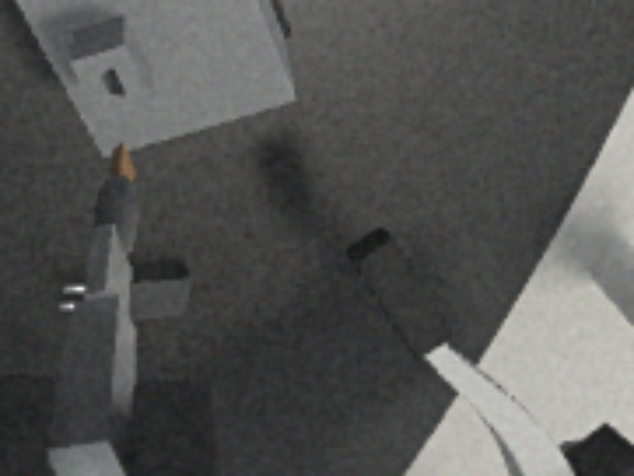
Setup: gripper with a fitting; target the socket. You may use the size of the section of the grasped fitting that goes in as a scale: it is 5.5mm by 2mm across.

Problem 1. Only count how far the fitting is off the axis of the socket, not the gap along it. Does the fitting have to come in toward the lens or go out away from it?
in
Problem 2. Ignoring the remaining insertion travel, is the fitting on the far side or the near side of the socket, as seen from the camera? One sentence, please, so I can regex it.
It is on the far side.
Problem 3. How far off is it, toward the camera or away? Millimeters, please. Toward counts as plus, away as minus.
-5 mm
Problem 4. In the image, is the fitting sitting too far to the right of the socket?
Yes
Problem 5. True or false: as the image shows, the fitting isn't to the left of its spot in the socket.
True
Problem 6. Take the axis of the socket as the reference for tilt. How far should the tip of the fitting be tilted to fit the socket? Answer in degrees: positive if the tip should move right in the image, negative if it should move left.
-3°
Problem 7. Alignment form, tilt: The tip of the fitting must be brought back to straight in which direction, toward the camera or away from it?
The tip must be brought back 9° toward the camera.
